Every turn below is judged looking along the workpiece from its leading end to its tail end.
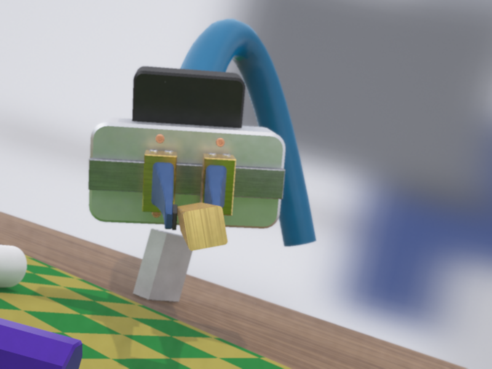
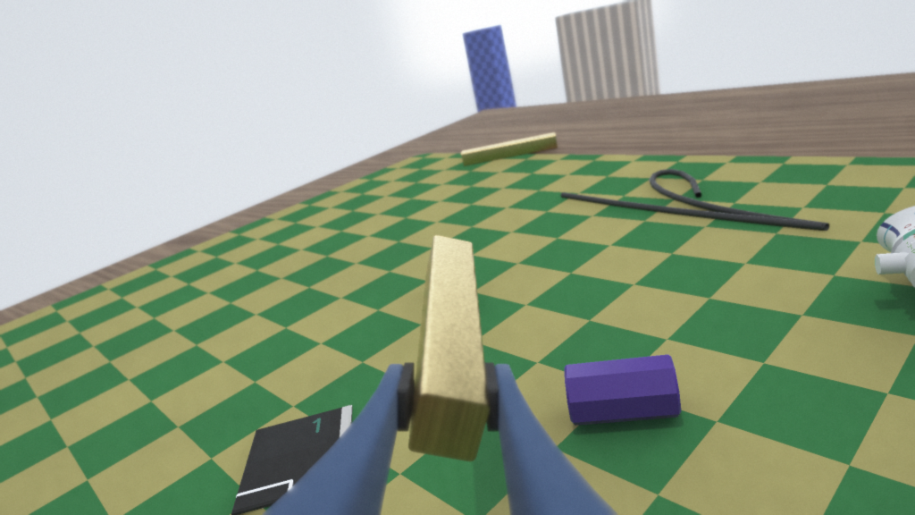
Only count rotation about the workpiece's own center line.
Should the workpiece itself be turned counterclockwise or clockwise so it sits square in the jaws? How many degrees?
Clockwise, 12.4°

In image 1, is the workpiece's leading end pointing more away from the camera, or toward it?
Toward

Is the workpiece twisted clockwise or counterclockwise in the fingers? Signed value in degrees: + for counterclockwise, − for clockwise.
12.4
